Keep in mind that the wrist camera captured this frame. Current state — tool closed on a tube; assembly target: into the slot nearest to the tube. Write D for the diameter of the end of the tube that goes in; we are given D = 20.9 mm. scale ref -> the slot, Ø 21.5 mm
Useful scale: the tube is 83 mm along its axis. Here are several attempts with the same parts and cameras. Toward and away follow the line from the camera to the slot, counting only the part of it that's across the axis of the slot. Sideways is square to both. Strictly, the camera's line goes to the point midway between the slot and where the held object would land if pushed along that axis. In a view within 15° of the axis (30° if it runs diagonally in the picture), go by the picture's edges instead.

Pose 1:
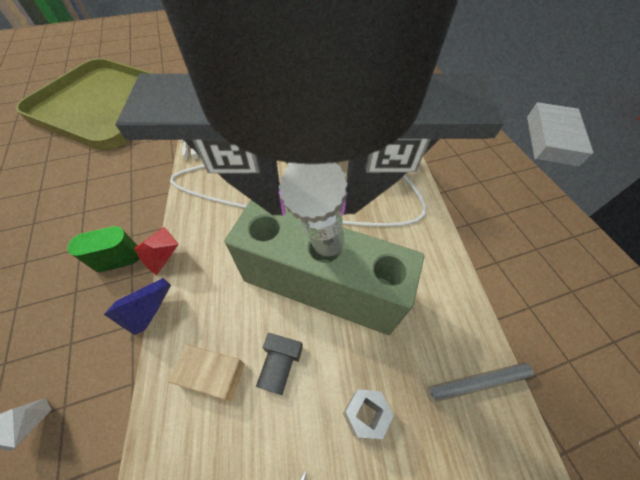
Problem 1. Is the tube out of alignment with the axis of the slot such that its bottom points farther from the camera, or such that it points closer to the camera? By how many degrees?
Farther, 18°

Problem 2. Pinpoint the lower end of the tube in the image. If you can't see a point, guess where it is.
(328, 240)

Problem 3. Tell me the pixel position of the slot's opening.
(324, 247)

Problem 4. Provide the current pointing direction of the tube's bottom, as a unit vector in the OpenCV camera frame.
[0.10, 0.26, 0.96]

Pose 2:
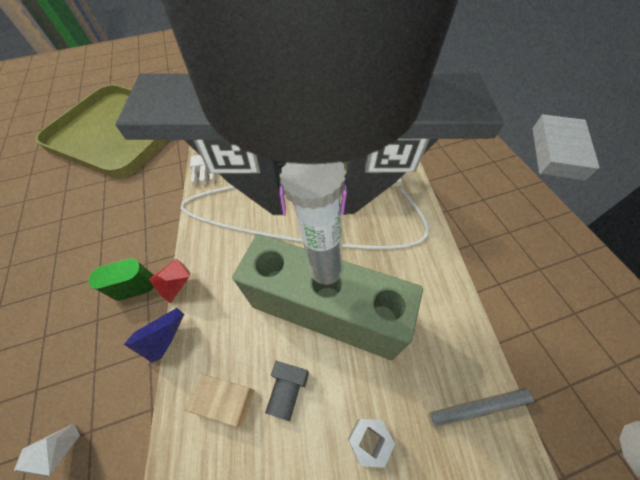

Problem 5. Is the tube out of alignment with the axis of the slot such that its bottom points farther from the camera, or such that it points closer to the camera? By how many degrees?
Closer, 2°

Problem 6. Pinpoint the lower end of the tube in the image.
(326, 269)

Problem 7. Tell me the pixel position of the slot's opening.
(327, 282)

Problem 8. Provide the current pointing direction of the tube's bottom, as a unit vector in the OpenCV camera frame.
[0.09, 0.54, 0.84]

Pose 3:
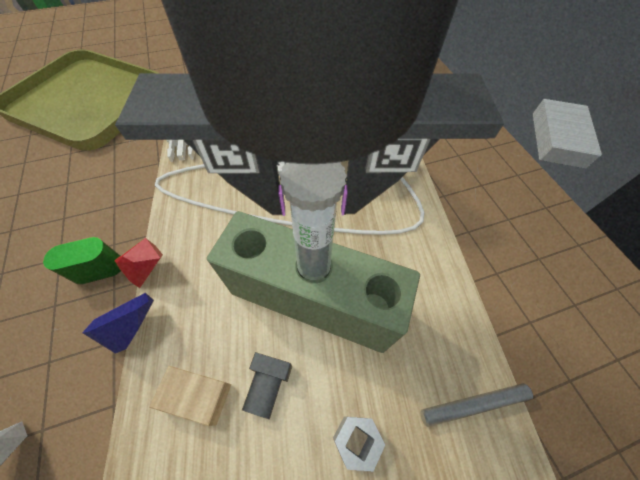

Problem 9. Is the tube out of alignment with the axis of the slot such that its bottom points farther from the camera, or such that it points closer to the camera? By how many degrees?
0°

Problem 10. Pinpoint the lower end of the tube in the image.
(314, 265)

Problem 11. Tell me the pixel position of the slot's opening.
(314, 266)

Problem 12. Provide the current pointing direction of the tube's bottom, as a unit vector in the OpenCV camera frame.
[-0.01, 0.50, 0.87]

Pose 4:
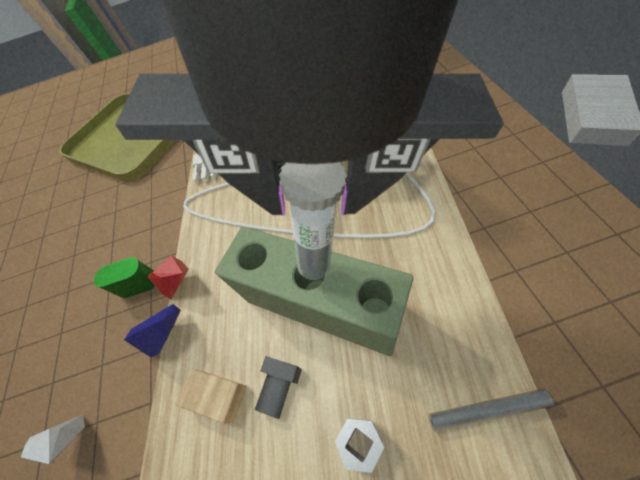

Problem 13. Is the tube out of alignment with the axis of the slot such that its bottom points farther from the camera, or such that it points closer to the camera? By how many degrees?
Farther, 4°

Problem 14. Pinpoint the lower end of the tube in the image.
(314, 265)

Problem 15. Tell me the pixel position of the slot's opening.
(309, 274)

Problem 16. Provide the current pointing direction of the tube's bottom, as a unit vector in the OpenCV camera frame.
[-0.01, 0.50, 0.87]

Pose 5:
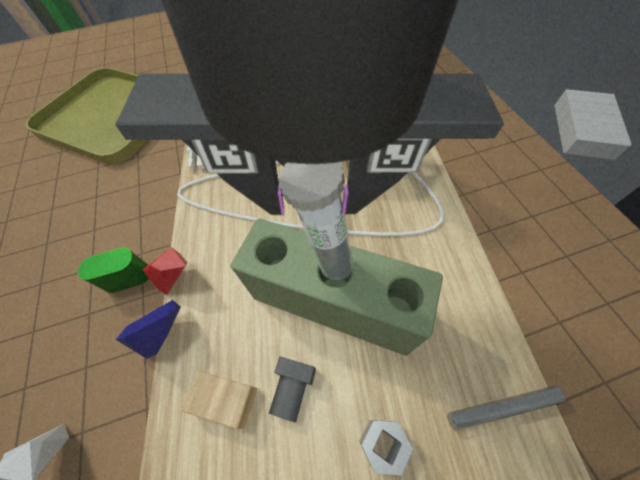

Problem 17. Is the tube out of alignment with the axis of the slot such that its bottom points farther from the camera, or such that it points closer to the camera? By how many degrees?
0°

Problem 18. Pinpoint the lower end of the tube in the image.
(337, 265)

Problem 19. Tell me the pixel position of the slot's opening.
(335, 270)

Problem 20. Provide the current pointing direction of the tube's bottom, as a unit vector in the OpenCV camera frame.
[0.18, 0.50, 0.85]

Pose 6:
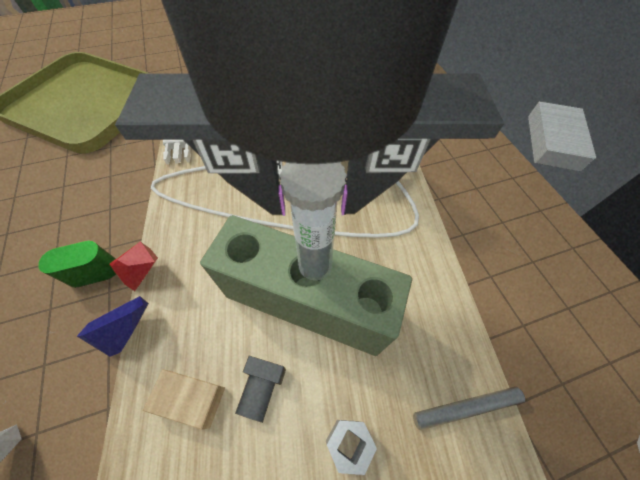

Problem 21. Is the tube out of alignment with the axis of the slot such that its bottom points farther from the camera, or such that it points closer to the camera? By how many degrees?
0°

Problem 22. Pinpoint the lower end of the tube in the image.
(315, 265)

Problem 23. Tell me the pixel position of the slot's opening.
(306, 270)

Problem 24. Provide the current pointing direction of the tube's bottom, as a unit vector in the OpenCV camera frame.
[0.00, 0.50, 0.87]
